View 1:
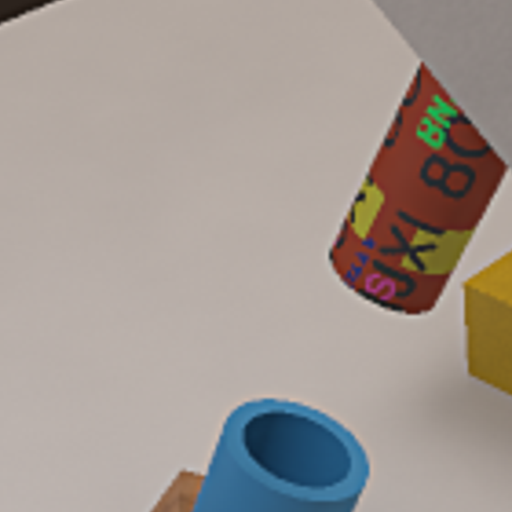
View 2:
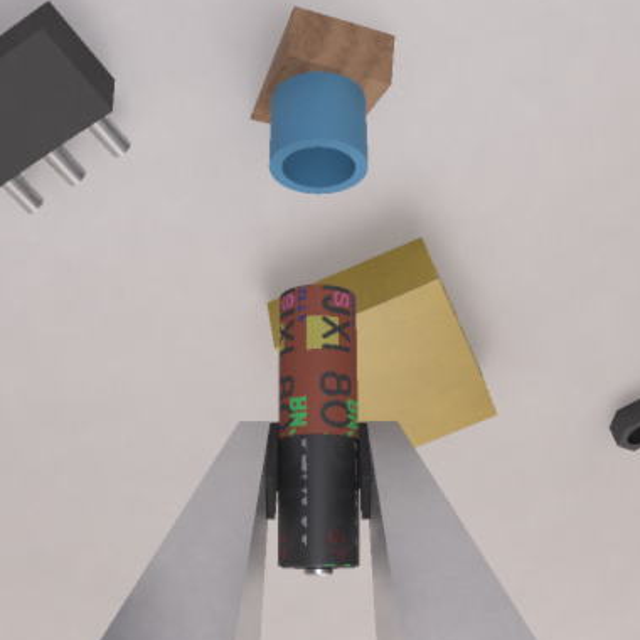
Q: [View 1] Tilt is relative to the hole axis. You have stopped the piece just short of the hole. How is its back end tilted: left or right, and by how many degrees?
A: Right, 4°

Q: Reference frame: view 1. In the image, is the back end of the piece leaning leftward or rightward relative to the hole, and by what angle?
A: Rightward, 4°

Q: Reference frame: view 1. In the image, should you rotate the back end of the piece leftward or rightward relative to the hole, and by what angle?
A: Leftward, 4°

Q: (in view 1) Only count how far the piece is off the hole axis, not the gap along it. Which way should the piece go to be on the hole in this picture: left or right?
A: left

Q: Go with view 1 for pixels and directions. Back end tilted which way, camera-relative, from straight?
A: Away from the camera.

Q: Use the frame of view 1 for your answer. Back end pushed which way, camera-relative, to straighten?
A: Toward the camera.

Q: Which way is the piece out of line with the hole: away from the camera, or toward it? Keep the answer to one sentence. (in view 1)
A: It is out of line away from the camera.
